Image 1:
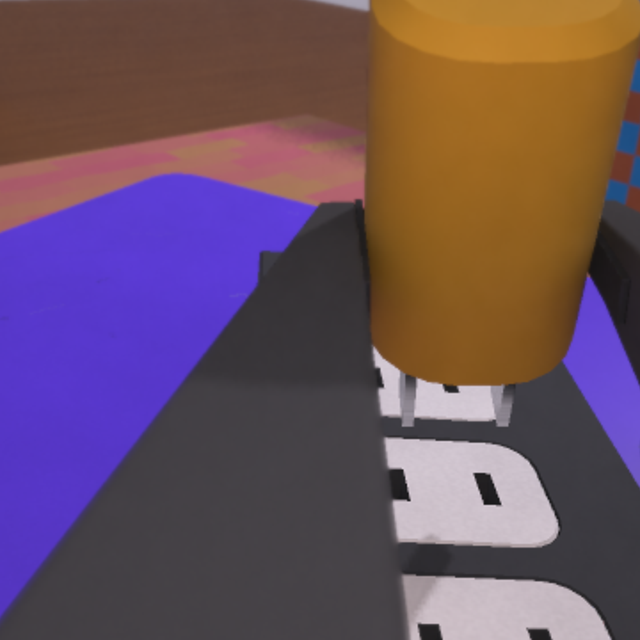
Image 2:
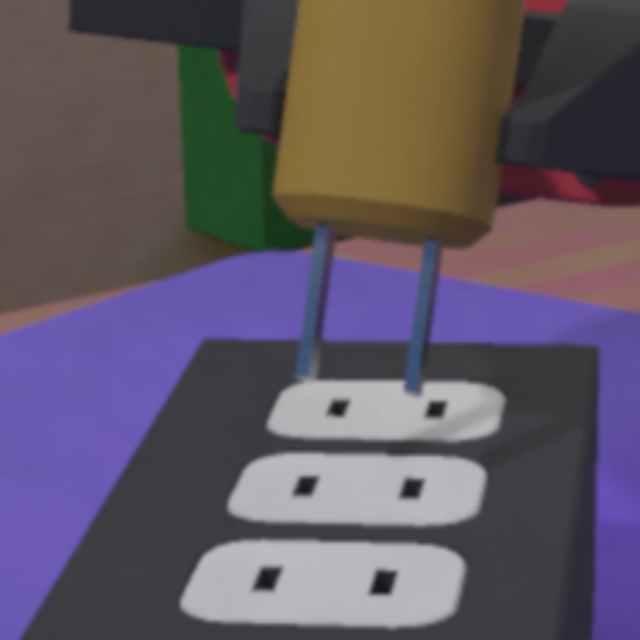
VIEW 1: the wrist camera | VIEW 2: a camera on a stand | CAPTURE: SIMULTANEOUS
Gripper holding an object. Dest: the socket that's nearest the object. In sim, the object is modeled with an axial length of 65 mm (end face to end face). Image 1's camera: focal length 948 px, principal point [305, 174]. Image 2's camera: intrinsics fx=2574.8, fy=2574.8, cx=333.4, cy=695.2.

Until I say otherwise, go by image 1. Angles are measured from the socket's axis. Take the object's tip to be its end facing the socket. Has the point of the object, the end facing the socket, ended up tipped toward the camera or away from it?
Away from it
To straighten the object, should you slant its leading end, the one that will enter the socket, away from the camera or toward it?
toward
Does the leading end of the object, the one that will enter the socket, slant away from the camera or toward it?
away
